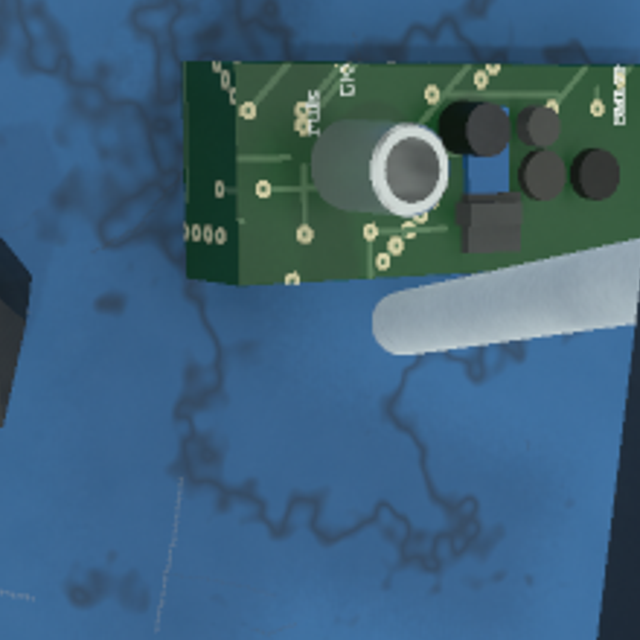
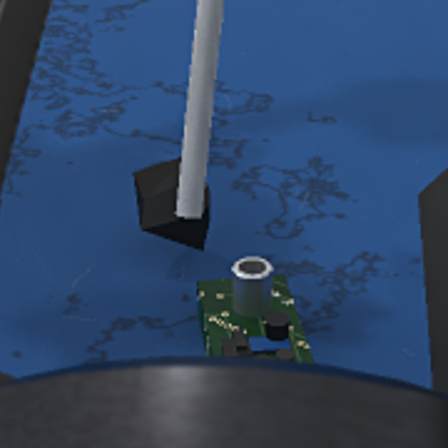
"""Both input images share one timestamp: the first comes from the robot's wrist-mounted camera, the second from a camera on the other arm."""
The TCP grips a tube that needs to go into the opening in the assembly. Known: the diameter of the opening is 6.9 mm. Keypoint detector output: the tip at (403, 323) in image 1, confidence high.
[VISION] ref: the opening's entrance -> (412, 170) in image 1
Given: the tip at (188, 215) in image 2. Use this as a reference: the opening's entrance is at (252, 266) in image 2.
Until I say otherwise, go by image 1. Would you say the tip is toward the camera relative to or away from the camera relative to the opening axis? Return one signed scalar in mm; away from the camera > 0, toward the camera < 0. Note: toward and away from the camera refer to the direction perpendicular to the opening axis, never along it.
-7

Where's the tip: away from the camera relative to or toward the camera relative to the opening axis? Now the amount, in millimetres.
Toward, 7 mm

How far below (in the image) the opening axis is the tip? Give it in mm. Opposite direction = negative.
16

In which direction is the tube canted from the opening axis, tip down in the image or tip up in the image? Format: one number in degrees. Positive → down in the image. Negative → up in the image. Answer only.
6

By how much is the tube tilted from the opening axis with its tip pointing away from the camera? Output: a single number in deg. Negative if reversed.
20

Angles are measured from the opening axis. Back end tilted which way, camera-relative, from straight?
Toward the camera.
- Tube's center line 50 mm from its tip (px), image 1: (559, 295)
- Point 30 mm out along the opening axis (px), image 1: (589, 185)
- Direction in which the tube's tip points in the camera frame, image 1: [-0.43, 0.00, 0.90]
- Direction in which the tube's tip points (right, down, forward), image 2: [-0.11, 0.98, 0.14]
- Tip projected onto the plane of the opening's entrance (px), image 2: (189, 252)
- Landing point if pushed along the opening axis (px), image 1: (343, 314)

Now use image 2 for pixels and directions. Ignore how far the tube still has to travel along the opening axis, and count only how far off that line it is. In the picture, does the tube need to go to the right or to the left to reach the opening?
It needs to go to the right.

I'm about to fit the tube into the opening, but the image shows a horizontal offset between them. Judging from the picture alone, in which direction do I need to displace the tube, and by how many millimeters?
Right, 16 mm.

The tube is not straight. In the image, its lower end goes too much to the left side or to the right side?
left

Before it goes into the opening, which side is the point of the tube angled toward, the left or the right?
It's angled toward the left.

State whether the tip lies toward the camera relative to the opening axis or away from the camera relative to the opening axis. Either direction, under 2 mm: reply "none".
Away

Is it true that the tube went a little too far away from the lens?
Yes
